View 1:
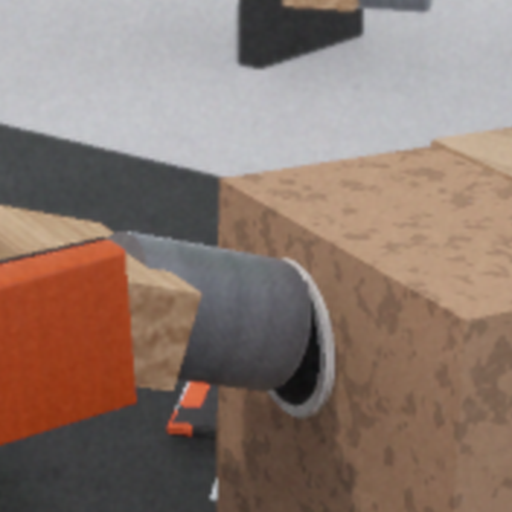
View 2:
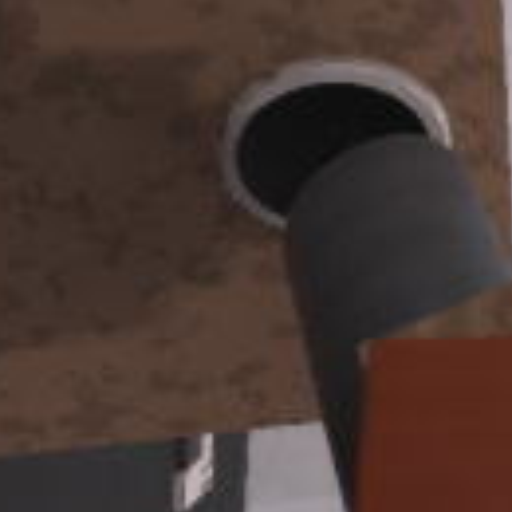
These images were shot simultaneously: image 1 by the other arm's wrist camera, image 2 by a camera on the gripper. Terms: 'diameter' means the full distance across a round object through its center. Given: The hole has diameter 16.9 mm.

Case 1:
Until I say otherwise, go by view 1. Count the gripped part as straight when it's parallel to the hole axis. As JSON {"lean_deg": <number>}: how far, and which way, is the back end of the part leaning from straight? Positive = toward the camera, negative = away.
{"lean_deg": 7}
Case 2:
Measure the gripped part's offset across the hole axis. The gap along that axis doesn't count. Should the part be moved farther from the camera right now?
Yes
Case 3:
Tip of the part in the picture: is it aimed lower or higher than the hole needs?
lower
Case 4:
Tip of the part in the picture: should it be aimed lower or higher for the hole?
higher
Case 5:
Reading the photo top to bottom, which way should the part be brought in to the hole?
Toward the bottom
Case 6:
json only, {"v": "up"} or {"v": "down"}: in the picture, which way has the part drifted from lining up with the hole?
{"v": "up"}
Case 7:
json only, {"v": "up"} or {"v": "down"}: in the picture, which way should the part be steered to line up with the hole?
{"v": "down"}
